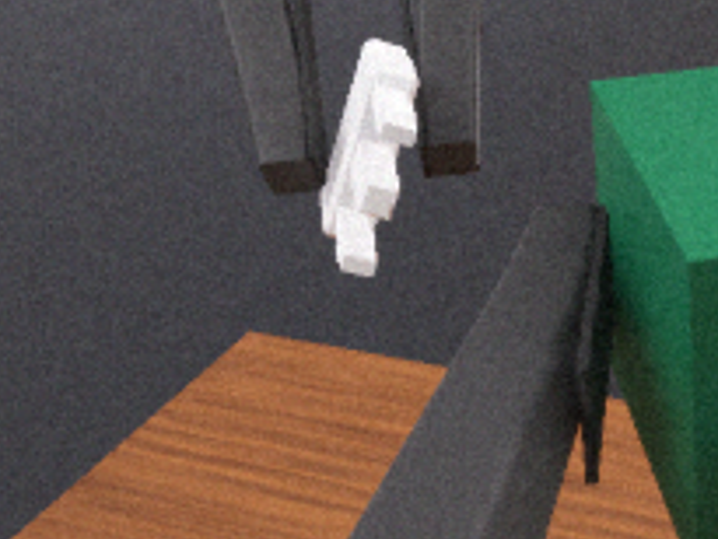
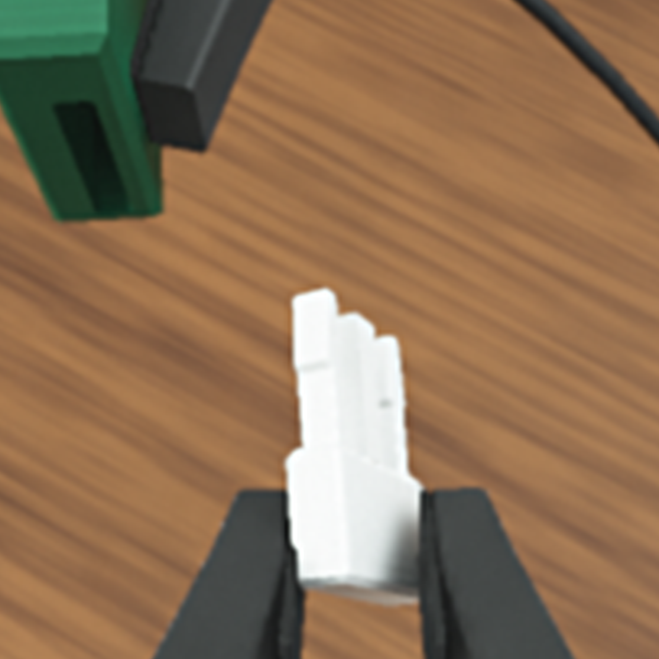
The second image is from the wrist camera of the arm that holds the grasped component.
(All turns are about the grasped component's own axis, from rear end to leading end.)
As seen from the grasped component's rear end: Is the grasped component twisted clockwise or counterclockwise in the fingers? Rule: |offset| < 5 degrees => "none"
counterclockwise
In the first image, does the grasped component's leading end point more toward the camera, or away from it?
toward
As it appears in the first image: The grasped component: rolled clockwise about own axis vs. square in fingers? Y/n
yes
